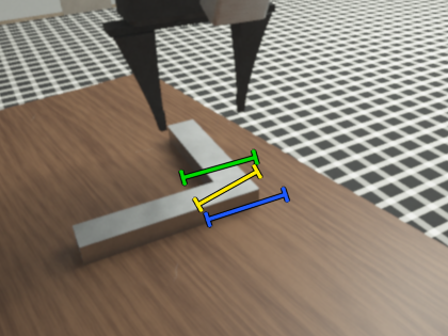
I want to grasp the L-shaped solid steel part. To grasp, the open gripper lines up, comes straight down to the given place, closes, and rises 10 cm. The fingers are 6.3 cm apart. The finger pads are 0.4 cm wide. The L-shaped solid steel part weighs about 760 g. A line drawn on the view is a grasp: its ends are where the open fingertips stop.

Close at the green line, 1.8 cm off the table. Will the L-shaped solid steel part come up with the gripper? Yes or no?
No
